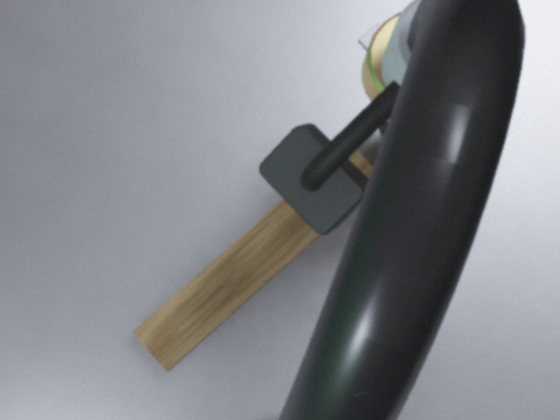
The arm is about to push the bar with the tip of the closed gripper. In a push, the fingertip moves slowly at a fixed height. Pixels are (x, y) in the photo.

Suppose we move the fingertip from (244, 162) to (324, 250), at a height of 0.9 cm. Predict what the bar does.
It slides, and turns clockwise by about 30° (seen from above).
